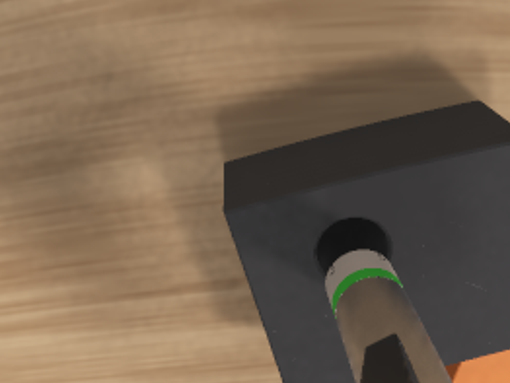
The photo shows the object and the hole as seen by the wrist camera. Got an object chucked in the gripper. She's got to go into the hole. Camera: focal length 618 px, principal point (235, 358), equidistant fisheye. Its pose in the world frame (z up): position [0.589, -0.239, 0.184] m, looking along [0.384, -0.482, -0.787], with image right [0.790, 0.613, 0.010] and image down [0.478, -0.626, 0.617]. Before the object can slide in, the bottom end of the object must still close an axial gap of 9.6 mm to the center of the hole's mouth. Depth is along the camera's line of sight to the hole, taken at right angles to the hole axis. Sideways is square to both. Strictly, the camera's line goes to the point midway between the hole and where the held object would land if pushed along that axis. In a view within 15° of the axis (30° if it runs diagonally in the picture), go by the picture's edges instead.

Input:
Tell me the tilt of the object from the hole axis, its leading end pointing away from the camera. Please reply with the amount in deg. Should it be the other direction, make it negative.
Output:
1

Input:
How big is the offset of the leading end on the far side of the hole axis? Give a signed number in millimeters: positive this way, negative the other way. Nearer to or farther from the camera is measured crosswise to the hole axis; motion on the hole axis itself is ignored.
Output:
4.4

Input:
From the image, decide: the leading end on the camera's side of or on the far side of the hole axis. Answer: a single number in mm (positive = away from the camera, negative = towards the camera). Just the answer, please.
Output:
4.4

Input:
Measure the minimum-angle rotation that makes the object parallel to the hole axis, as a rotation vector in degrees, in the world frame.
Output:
[3, 0, 0]

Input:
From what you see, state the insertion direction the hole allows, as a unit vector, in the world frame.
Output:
[0.00, 0.00, -1.00]

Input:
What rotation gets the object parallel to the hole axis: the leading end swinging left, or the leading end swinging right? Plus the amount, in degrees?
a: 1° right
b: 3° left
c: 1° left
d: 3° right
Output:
d

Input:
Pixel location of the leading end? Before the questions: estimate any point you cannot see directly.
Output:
(359, 280)

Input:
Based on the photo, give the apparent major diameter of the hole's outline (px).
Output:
73 px

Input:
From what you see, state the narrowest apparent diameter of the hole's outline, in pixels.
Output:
63 px

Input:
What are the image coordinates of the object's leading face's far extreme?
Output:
(369, 308)

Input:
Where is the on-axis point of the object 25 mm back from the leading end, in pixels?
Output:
(379, 326)

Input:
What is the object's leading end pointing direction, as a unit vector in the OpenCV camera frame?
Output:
[-0.04, -0.59, 0.81]

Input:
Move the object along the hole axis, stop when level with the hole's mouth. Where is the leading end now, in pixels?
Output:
(354, 264)
